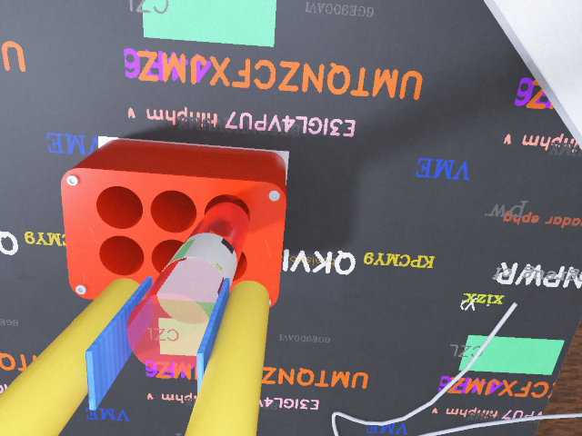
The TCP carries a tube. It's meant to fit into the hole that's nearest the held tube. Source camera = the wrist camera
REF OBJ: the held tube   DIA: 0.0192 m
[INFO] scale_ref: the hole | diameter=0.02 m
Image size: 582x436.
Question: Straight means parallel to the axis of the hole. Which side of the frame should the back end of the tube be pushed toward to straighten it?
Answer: Right
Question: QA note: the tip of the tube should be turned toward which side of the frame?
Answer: Left
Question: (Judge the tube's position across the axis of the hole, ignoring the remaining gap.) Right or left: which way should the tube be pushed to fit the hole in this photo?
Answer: It should be pushed to the left.
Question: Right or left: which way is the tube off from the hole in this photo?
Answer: It's off to the right.
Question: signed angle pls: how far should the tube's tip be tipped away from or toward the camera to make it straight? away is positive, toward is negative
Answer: -9°
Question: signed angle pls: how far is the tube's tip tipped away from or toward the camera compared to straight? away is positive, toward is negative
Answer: +9°
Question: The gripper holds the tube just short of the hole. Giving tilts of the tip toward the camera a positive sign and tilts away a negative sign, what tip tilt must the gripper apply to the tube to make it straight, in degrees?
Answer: +9°
